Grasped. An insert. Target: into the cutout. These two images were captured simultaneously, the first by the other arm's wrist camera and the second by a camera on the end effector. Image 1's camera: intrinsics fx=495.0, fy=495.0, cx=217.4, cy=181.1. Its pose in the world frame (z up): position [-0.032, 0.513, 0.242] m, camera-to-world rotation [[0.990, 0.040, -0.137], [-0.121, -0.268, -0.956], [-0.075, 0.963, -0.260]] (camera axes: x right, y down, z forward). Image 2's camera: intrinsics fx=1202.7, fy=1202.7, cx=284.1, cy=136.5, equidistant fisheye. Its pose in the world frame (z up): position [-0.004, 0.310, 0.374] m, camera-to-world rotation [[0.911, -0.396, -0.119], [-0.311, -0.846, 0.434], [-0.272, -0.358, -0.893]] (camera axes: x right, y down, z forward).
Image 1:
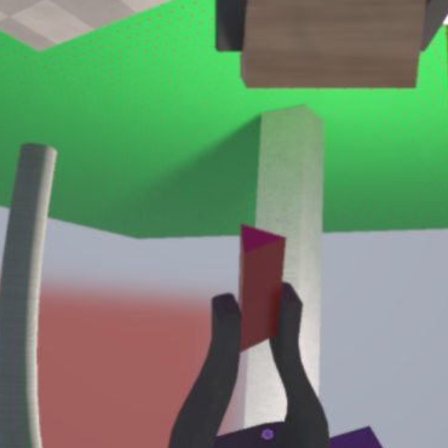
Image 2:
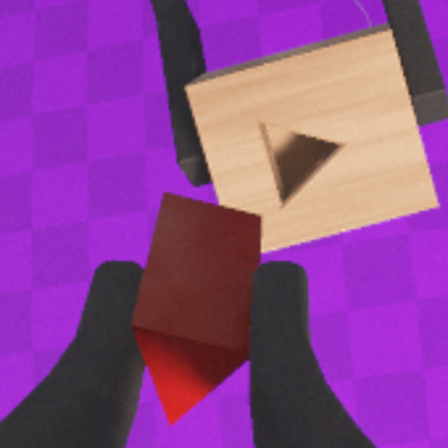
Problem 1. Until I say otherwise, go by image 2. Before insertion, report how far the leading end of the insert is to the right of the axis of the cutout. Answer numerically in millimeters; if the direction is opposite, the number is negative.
-9.7
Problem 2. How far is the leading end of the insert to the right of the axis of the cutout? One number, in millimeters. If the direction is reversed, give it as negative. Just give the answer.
-9.7
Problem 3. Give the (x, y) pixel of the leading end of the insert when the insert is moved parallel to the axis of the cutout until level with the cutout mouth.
(238, 176)
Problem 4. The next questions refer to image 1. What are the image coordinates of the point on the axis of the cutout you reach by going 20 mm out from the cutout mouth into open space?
(297, 158)
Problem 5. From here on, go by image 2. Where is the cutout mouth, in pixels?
(293, 157)
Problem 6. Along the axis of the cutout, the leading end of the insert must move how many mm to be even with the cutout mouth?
42.8 mm
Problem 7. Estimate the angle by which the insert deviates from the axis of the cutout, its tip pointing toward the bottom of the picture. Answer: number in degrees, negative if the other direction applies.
-13
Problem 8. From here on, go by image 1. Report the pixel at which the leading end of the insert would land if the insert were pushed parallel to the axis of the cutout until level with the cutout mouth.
(260, 81)
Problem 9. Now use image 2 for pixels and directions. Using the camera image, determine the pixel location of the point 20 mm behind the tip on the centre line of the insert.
(196, 295)
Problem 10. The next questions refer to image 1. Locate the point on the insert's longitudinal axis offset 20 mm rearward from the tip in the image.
(254, 292)
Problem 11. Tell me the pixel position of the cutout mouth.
(301, 81)
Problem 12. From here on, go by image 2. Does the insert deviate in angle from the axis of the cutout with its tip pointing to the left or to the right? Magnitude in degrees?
3 degrees left
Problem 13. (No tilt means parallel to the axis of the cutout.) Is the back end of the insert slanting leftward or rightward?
It slants rightward.
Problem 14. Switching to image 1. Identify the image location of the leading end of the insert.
(256, 237)
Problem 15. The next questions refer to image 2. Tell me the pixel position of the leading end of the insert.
(206, 229)
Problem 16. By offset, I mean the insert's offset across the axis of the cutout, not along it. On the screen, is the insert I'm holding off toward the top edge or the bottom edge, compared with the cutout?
bottom
